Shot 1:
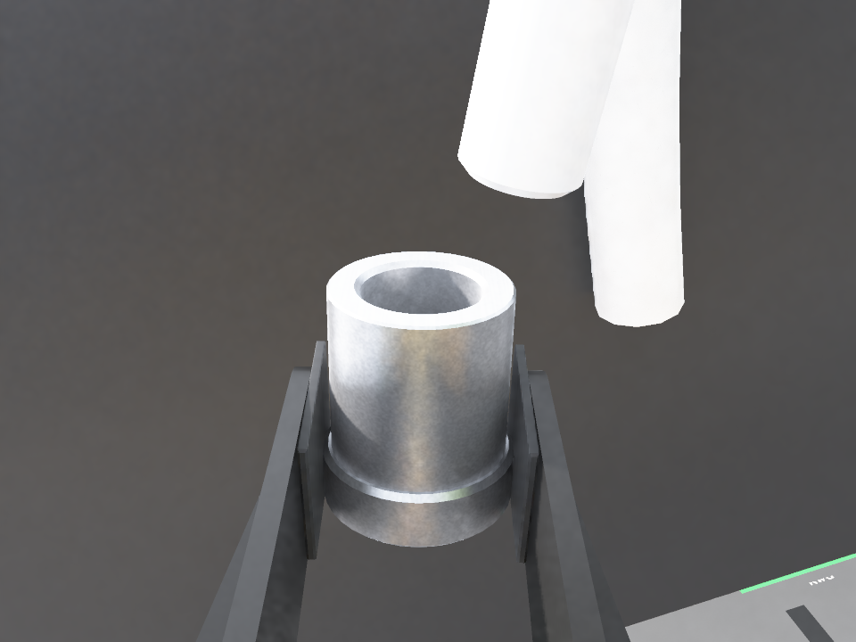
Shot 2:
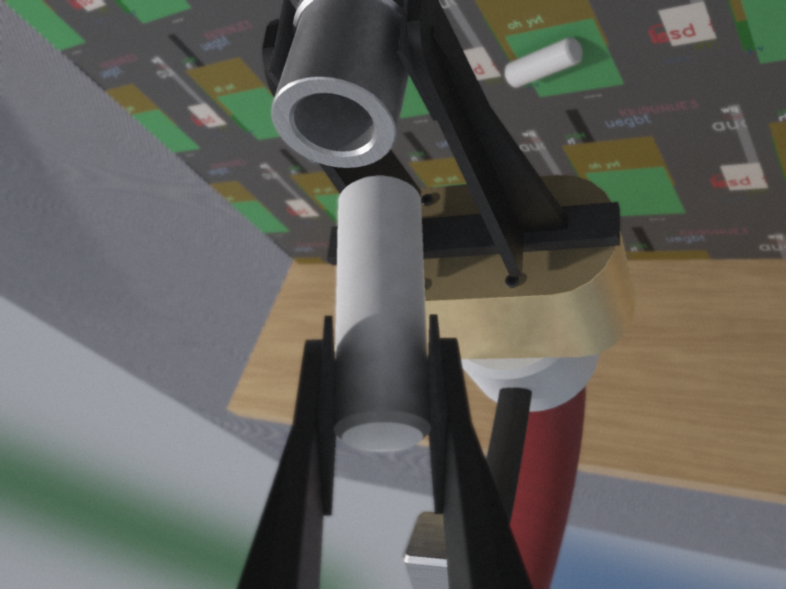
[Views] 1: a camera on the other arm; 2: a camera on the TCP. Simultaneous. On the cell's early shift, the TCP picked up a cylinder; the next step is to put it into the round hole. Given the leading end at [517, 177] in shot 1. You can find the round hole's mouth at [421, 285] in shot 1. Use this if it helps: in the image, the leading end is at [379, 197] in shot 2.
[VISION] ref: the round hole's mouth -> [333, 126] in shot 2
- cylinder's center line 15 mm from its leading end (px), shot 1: [543, 72]
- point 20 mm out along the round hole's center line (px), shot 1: [423, 159]
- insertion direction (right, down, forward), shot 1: [-0.02, 0.90, 0.44]
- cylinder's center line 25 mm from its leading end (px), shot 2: [380, 295]
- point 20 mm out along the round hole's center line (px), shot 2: [315, 193]
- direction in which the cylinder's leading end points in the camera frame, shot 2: [-0.02, -0.86, 0.52]
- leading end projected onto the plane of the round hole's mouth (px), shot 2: [393, 133]
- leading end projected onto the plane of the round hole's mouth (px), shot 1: [509, 299]
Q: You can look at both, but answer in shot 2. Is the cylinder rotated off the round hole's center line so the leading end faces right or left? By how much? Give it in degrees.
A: 10 degrees left
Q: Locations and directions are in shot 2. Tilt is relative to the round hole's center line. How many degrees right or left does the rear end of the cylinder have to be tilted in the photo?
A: 10° left.
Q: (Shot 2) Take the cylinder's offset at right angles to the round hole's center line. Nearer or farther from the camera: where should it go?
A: farther
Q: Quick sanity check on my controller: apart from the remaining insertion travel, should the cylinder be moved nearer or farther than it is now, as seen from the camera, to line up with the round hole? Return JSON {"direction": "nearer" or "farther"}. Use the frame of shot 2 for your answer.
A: {"direction": "farther"}
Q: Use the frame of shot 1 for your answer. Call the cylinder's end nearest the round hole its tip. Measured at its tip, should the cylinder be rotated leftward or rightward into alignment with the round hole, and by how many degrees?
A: Rightward, 10°
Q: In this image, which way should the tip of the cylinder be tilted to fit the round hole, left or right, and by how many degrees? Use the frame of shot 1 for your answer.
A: Right, 10 degrees
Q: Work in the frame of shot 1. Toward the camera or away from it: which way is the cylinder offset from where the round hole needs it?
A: Toward
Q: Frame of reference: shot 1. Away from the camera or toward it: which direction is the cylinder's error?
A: Toward the camera.
